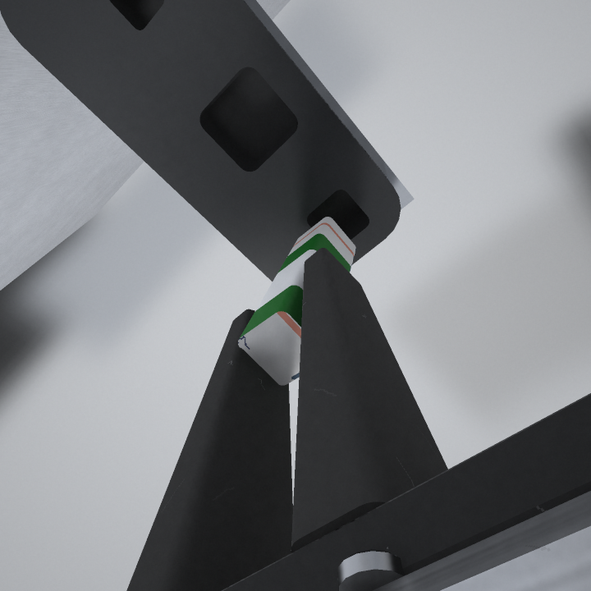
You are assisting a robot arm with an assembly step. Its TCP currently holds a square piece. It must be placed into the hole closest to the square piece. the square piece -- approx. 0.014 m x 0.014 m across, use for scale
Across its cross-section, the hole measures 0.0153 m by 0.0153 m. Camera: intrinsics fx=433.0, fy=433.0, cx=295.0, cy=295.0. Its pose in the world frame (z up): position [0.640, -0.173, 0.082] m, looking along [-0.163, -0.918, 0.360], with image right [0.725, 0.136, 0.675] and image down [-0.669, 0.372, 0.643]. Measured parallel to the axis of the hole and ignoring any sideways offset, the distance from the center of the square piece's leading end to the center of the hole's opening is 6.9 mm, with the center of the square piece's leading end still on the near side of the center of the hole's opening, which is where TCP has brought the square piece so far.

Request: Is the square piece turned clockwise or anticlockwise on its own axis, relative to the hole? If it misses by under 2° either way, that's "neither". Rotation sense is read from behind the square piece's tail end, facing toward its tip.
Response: neither
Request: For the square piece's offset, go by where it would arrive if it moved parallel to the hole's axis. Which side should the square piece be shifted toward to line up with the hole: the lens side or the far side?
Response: the lens side
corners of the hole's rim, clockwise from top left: (303, 219), (341, 186), (372, 222), (335, 252)
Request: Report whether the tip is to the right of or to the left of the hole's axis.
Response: left
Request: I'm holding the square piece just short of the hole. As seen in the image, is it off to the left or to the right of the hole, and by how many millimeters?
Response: To the left, 5.2 mm
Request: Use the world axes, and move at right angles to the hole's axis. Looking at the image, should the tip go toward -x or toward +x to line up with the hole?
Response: +x
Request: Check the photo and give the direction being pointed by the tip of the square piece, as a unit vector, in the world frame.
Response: [0.34, -0.93, 0.15]
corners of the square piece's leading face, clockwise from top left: (294, 241), (328, 214), (358, 249), (323, 274)
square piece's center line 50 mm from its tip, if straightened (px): (341, 340)
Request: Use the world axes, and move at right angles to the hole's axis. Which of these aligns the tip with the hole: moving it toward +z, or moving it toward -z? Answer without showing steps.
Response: -z
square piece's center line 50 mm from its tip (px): (286, 338)
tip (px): (326, 245)
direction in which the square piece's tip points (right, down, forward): [0.22, -0.48, 0.85]
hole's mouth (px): (338, 220)
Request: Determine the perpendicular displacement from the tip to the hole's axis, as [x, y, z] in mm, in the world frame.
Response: [6.5, 1.2, -1.2]
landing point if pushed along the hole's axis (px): (324, 236)
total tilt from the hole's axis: 12.8°
